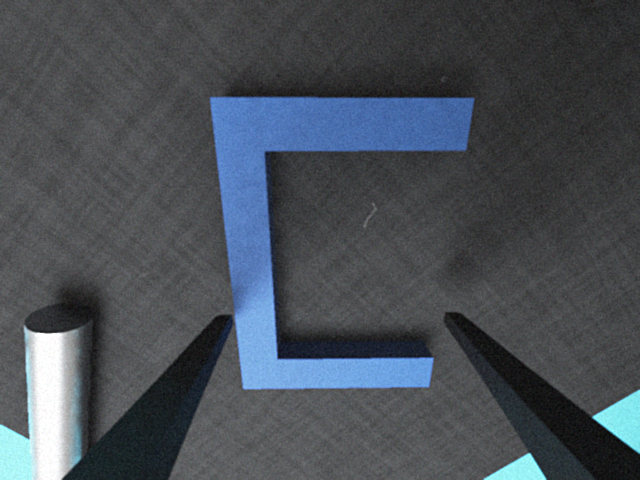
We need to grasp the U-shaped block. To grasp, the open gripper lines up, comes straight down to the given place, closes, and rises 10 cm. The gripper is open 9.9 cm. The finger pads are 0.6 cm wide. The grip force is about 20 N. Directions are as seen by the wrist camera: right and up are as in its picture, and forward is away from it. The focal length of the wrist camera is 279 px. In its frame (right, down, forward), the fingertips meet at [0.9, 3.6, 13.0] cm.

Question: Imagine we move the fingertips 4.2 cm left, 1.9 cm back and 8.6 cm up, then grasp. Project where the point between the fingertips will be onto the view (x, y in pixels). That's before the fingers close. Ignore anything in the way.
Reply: [237, 114]

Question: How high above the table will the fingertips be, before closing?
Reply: 0.7 cm

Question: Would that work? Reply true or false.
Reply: false
